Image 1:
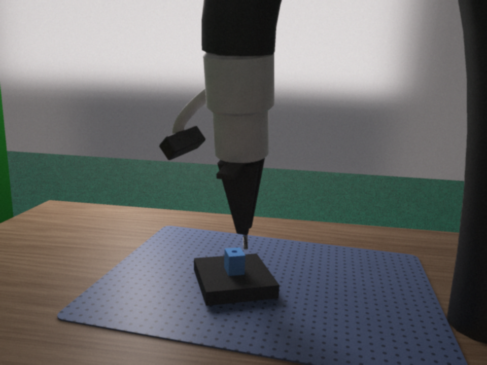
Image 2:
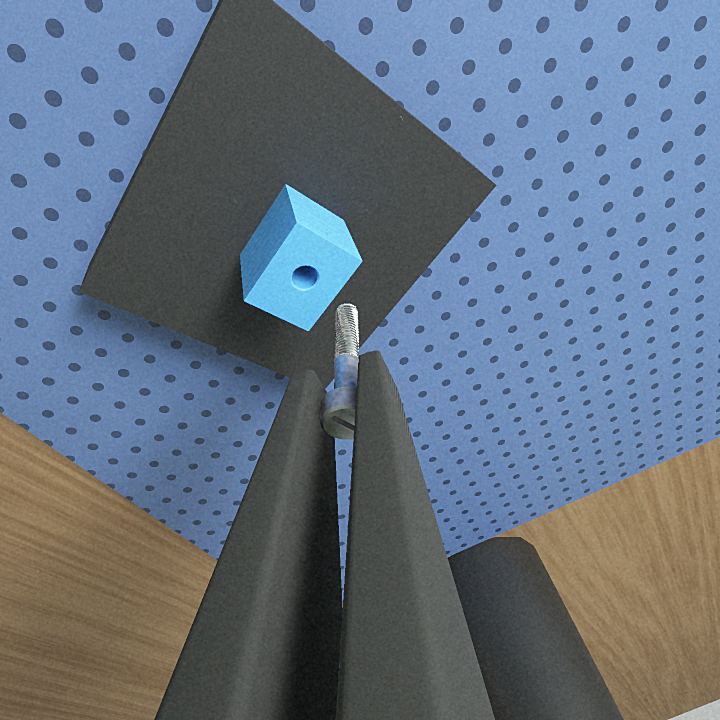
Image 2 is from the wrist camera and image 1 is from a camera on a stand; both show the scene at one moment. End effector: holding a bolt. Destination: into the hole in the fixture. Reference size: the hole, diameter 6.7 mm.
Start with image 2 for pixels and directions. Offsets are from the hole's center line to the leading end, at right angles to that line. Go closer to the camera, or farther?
Closer.
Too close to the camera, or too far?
Too far.
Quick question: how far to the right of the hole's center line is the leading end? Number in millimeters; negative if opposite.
+7.8
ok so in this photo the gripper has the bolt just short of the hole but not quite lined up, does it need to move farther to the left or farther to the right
farther to the left
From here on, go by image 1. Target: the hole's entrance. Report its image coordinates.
(234, 251)
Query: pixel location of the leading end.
(245, 248)
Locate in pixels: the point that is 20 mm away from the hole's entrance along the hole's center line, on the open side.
(235, 236)
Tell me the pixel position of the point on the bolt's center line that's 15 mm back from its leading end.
(245, 238)
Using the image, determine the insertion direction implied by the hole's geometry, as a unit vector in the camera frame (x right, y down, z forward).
[-0.04, 0.97, 0.24]
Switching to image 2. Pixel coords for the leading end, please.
(346, 311)
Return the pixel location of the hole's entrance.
(304, 278)
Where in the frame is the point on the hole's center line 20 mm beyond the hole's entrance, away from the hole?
(316, 322)
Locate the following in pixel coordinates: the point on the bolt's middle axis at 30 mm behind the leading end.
(346, 394)
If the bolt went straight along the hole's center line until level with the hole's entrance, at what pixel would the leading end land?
(344, 304)
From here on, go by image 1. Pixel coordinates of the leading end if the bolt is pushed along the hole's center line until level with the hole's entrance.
(245, 251)
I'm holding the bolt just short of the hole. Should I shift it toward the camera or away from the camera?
I should shift it toward the camera.
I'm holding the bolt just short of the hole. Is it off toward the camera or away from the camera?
It's off away from the camera.
